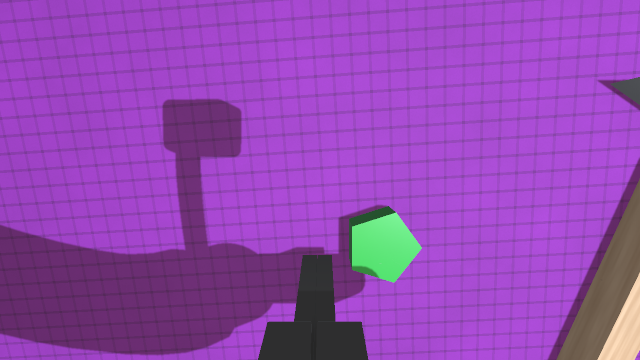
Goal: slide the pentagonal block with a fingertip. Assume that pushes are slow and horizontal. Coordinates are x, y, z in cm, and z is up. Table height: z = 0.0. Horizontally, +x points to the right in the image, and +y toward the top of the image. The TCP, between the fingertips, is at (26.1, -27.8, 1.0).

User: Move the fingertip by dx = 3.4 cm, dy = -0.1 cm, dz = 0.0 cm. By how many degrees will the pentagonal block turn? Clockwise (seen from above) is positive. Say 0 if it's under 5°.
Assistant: -25

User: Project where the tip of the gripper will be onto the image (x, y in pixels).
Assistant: (369, 264)

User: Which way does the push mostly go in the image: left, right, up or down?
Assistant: right

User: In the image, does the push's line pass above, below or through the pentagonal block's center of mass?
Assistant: Below it
